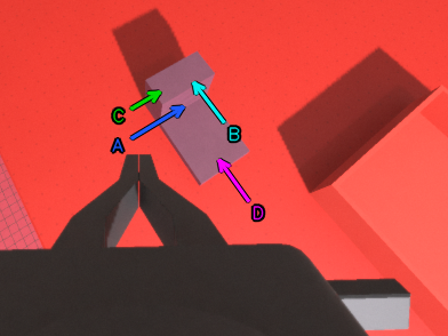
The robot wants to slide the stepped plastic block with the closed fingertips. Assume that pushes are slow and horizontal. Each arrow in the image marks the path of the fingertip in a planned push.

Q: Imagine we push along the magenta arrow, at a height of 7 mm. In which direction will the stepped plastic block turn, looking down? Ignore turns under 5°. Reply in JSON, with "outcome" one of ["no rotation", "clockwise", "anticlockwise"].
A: {"outcome": "no rotation"}
